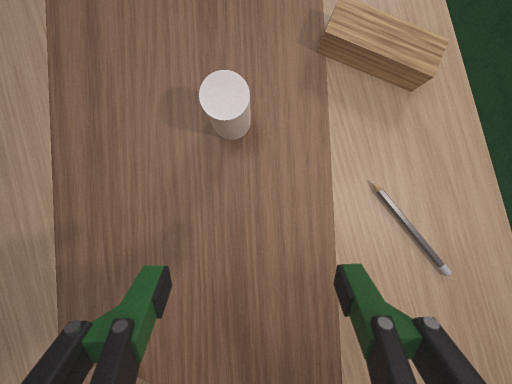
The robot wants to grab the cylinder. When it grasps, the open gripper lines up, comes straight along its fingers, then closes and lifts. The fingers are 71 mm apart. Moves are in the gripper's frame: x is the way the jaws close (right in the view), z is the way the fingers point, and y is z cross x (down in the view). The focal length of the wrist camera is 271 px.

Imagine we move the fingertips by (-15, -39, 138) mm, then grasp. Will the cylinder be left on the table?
No.

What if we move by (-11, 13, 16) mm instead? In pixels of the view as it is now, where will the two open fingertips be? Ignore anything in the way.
(160, 270) and (300, 269)

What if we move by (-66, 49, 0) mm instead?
(57, 345) and (194, 343)

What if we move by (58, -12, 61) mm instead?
(289, 184) and (405, 184)

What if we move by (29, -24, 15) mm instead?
(236, 209) and (397, 208)

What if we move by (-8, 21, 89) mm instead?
(195, 205) and (289, 205)

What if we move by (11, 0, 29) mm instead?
(207, 233) and (341, 232)
